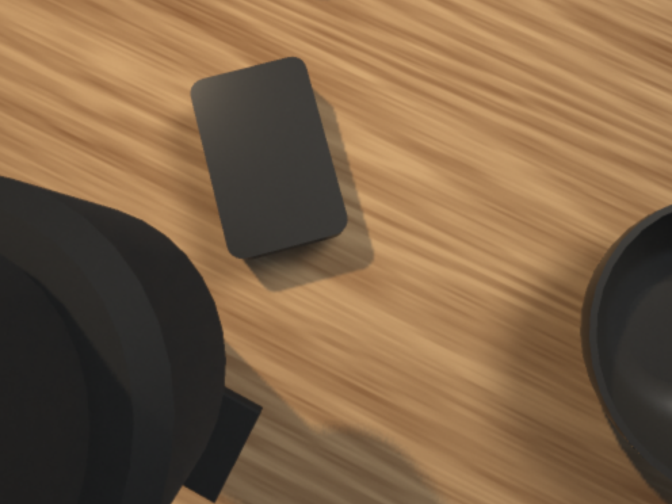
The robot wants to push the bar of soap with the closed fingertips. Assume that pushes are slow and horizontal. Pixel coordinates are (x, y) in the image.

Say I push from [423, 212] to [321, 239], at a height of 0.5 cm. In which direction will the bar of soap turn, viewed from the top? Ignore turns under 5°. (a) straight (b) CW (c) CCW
b
